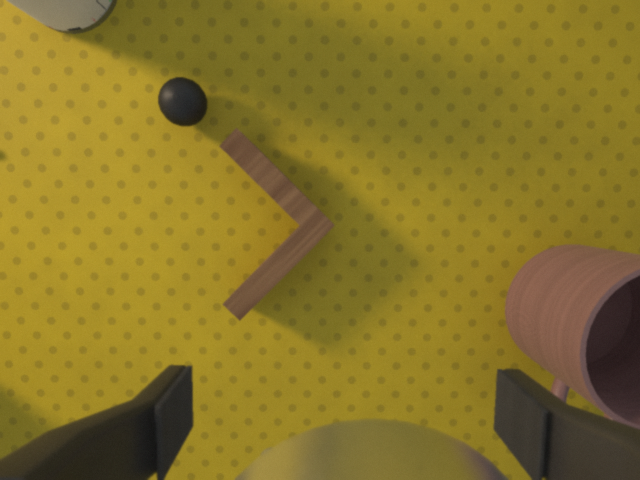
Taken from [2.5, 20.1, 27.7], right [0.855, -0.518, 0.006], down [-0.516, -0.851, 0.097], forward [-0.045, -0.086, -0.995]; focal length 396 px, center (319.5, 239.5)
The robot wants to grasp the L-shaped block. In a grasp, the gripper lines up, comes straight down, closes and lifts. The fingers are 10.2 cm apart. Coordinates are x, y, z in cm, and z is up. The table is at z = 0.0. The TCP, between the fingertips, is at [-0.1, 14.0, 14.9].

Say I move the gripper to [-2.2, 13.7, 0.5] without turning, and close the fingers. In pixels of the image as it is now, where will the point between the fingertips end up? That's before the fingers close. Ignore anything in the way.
[307, 314]

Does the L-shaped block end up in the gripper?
No.
